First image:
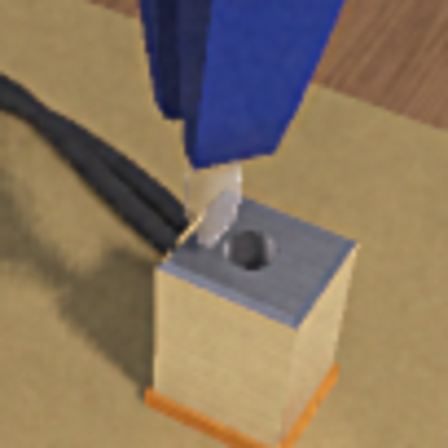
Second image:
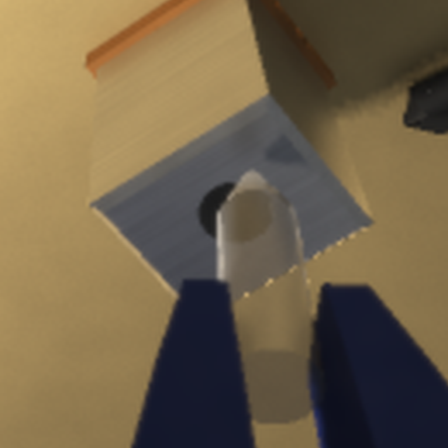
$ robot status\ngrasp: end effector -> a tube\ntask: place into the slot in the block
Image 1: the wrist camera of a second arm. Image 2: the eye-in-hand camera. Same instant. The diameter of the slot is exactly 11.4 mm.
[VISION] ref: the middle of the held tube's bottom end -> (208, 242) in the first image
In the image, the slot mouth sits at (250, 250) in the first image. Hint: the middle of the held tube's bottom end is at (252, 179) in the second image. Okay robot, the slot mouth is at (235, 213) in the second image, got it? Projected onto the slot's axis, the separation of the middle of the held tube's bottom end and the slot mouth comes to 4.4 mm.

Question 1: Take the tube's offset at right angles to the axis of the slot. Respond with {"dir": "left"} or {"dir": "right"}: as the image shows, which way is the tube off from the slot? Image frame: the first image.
{"dir": "left"}
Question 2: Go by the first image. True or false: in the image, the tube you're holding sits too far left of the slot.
True
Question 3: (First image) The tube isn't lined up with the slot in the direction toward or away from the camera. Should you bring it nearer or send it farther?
Farther
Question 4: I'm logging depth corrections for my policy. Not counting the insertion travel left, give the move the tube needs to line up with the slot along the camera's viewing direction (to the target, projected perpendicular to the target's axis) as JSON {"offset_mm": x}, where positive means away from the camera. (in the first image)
{"offset_mm": 3}
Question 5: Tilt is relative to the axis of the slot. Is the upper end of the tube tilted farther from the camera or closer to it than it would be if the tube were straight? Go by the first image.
closer
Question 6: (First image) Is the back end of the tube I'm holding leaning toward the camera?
Yes.
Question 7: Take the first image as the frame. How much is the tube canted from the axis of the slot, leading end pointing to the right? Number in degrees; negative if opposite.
-1
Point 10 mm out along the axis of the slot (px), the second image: (242, 258)
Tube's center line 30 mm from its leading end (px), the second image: (269, 336)
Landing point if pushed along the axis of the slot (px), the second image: (248, 160)
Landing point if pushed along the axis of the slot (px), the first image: (207, 257)
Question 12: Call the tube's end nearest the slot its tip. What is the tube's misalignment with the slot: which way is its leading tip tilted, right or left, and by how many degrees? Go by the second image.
Right, 3 degrees
